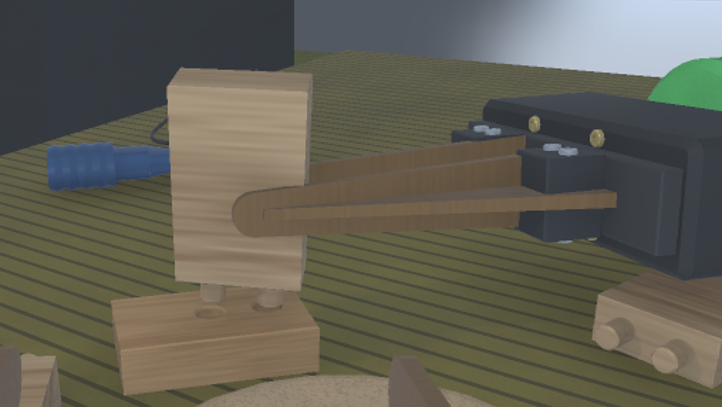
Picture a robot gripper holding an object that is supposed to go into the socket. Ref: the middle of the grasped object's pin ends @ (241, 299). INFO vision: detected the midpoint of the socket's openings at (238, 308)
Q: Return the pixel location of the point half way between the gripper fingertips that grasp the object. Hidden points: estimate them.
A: (223, 205)
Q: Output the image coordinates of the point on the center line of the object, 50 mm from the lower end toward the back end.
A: (241, 148)
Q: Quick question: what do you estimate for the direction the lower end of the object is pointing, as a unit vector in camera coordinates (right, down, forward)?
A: [0.02, 0.87, 0.49]
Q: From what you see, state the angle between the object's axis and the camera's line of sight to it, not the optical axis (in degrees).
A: 57.4°
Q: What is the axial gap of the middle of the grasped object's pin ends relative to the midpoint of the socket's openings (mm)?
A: 2.2 mm
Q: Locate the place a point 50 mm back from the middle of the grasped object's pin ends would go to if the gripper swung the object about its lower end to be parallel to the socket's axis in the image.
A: (237, 141)
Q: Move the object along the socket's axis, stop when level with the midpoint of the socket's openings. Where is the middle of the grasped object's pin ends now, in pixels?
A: (241, 306)
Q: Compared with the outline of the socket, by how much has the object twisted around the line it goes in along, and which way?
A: Clockwise, 21.4°.
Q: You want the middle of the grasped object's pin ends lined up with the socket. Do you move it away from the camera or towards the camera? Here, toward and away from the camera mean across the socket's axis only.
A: Towards
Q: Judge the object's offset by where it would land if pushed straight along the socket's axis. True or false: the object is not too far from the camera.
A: False
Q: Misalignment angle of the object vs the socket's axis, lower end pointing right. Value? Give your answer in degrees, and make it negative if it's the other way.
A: -1.1
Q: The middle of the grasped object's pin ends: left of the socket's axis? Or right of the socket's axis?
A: Right
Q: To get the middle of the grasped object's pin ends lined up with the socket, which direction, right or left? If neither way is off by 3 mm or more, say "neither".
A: neither
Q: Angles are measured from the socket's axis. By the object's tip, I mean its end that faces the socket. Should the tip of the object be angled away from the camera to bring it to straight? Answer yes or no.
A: no
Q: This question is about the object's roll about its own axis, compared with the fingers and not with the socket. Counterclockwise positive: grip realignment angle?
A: +21.5°
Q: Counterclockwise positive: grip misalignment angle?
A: -21.5°
